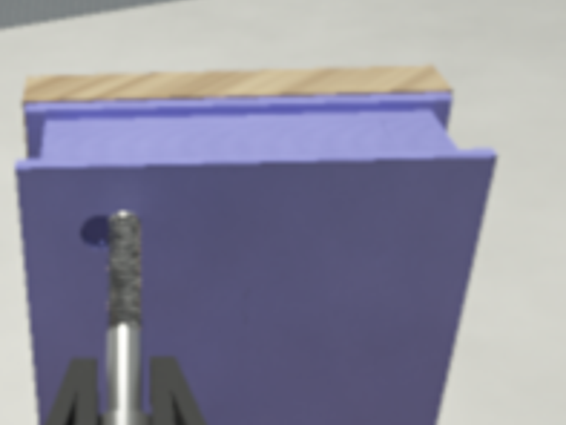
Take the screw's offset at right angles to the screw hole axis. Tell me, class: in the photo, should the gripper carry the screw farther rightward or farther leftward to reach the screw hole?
It should carry it farther leftward.

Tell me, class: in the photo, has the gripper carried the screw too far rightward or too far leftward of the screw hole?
It has carried it too far rightward.

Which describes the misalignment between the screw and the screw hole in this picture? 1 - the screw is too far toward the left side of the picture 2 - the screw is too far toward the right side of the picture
2

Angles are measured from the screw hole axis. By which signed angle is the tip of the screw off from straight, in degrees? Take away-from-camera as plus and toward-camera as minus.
-33°

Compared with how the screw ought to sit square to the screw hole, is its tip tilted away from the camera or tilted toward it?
Toward it

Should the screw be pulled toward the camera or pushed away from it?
pushed
